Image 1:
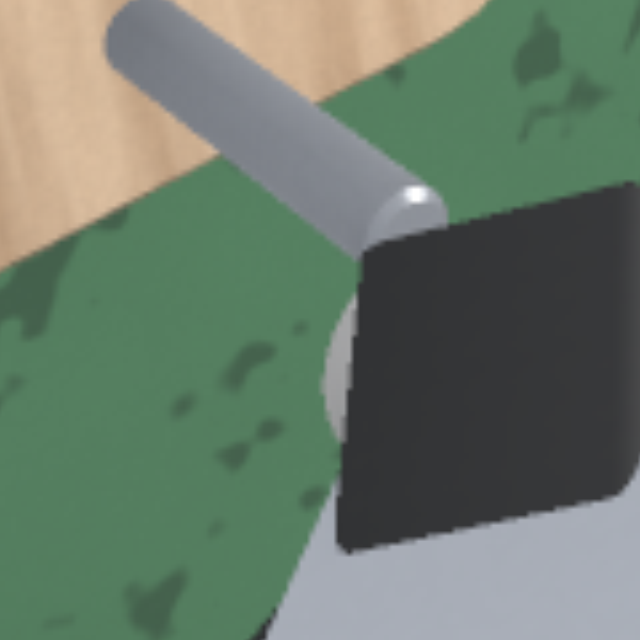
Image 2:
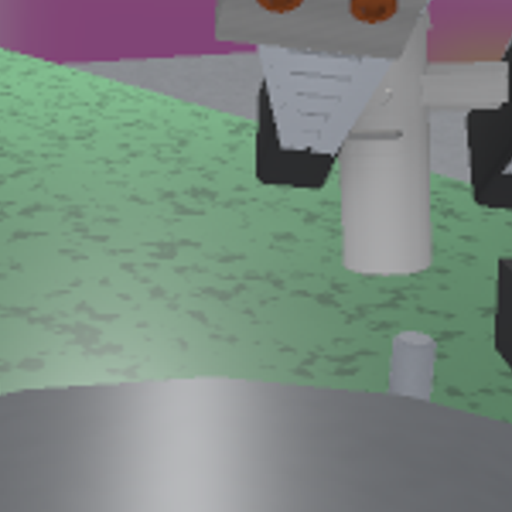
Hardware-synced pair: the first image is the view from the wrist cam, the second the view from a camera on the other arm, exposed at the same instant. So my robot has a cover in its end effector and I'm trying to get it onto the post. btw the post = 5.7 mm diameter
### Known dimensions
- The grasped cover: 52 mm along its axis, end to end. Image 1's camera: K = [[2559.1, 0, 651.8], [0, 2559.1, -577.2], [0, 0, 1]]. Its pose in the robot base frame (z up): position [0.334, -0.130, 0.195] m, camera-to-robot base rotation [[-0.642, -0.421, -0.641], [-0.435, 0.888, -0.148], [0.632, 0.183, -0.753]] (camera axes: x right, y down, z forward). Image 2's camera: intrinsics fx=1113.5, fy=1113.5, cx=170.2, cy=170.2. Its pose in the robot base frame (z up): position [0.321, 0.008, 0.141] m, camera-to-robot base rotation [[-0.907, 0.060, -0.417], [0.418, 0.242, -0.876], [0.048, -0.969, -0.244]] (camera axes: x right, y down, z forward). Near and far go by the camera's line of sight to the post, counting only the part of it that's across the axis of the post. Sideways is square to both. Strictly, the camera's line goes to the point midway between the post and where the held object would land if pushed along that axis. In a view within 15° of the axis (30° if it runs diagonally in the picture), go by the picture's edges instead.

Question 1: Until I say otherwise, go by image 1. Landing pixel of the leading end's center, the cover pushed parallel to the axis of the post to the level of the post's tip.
[288, 255]
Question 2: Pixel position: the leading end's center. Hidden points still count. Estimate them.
[410, 355]
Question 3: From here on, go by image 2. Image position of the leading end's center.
[387, 265]
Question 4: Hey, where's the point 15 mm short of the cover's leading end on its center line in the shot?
[383, 149]
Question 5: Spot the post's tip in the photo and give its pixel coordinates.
[415, 337]
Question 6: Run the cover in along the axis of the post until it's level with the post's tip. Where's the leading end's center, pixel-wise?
[378, 353]
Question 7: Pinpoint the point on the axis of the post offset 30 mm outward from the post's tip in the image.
[438, 120]
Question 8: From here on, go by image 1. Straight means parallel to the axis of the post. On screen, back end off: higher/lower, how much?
Higher, 6.9°
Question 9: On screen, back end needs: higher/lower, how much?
Lower, 6.9°
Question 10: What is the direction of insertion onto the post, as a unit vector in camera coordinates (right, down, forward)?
[-0.63, -0.18, 0.75]
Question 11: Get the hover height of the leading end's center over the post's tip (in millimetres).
12.1 mm
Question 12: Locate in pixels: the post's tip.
[412, 238]
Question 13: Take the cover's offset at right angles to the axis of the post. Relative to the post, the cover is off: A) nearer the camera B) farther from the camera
A
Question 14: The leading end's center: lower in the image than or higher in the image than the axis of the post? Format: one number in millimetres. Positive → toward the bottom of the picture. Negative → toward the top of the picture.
4.8
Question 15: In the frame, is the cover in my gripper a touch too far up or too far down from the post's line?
down
